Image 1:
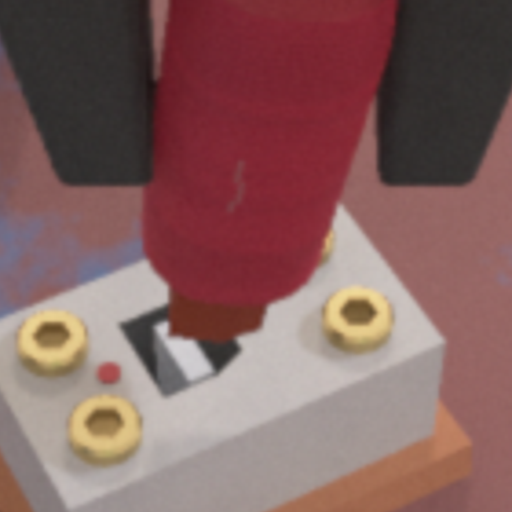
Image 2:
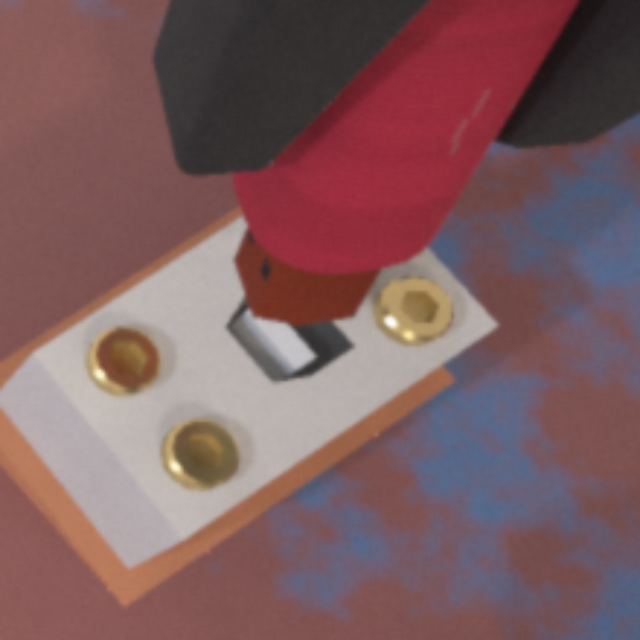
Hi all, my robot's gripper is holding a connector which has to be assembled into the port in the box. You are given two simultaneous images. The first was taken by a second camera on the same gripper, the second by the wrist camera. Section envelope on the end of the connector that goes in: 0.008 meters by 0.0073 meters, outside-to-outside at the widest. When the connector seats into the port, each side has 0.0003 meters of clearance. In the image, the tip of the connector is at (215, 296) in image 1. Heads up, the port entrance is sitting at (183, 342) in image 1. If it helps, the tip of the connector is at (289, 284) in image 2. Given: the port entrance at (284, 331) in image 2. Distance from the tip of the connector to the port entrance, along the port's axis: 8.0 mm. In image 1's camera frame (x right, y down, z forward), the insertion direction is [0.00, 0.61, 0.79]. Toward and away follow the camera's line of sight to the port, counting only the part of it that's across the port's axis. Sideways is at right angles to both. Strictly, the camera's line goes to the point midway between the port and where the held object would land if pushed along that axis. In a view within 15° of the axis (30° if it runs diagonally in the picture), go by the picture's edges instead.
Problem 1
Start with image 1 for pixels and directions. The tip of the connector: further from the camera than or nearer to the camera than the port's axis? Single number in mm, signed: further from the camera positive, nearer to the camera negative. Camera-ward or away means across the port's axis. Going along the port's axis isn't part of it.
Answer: -1.6
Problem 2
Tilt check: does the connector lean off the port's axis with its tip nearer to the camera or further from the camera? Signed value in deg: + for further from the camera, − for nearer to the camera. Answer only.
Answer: 12
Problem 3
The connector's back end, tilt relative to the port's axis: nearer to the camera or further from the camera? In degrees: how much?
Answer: 12° nearer
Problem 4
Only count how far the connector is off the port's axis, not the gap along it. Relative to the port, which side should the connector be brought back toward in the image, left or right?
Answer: Left
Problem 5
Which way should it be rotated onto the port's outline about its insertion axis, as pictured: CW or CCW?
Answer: CCW
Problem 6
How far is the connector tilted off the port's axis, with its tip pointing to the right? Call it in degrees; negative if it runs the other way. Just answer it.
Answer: -6
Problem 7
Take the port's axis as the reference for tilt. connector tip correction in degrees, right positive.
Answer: 6
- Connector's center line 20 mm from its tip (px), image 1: (244, 167)
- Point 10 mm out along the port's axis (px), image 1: (179, 264)
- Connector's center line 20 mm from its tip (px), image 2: (363, 130)
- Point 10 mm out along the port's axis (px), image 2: (339, 289)
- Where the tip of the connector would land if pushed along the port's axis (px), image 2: (248, 317)
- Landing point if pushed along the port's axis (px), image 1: (216, 357)
